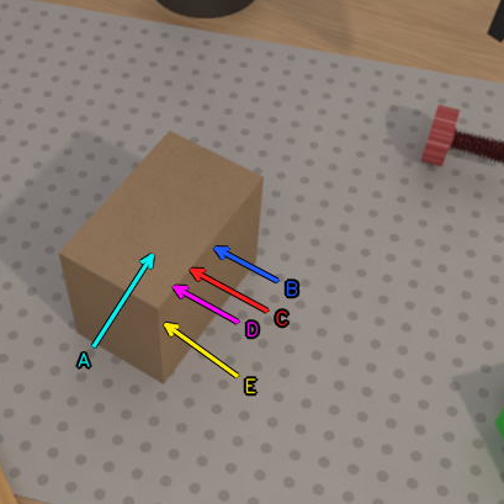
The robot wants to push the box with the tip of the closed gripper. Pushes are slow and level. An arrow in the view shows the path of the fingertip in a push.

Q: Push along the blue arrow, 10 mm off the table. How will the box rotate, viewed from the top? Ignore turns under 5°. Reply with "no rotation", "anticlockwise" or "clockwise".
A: anticlockwise
